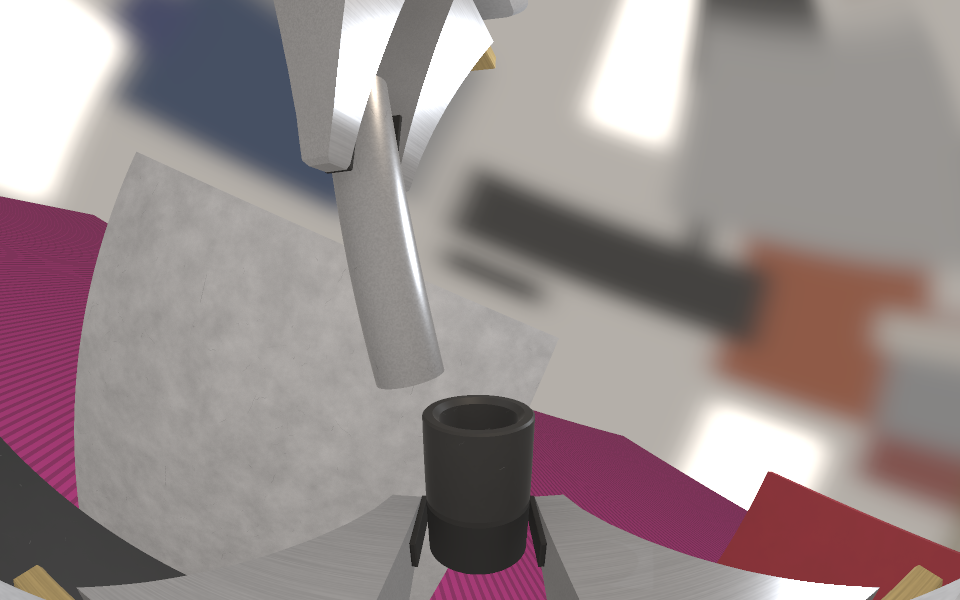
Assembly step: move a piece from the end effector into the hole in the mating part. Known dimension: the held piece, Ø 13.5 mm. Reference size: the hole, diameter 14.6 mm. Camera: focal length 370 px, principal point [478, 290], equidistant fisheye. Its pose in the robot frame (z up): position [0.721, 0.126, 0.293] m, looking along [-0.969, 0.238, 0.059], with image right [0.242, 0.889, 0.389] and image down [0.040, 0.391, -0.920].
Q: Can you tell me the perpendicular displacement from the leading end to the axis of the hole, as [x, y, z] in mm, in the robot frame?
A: [7.3, 10.7, 4.6]

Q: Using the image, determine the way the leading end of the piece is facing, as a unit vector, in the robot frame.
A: [0.04, 0.58, -0.81]

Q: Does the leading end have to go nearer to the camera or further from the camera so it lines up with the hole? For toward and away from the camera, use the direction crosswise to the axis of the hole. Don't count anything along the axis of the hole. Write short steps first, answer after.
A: Leading end at [410, 377], hole at [478, 411]
Gap along the axis ≈ 5.1 mm
Pushed straight in, it lands at [411, 402]
Its miss has a component of 10.1 px further from the camera
Scale that way ≈ 1.83 px/mm
Offset = 10.1 / 1.83 = 5.5 mm
=> Nearer

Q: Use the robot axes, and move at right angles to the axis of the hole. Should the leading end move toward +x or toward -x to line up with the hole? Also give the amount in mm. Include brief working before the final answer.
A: Move to the right ≈ 12.6 mm, along [0.15, 0.91, 0.39]
Move further from the camera ≈ -5.5 mm, along [-0.99, 0.14, 0.06]
x: 12.6 × 0.15 + -5.5 × -0.99 = 7.3 mm
=> +x, 7.3 mm

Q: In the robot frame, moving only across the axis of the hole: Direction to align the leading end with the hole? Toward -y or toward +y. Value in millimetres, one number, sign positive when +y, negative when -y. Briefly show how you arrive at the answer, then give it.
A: Move to the right ≈ 12.6 mm, along [0.15, 0.91, 0.39]
Move further from the camera ≈ -5.5 mm, along [-0.99, 0.14, 0.06]
y: 12.6 × 0.91 + -5.5 × 0.14 = 10.7 mm
=> 10.7

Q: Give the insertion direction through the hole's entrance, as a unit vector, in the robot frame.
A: [0.00, 0.40, -0.92]

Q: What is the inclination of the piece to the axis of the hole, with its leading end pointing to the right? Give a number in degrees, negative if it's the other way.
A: 12

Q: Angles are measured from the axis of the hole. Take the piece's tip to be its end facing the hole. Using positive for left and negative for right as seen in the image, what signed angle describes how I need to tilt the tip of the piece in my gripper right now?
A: 12°

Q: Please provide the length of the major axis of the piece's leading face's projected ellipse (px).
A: 69 px

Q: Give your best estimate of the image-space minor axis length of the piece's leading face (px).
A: 17 px

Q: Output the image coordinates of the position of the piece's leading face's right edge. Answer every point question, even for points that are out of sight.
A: [444, 369]

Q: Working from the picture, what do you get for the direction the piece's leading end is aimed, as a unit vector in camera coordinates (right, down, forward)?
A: [0.21, 0.98, 0.05]

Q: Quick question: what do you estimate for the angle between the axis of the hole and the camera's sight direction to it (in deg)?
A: 69 degrees

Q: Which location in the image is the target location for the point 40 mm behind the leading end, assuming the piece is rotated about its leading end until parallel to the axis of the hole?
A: [410, 167]
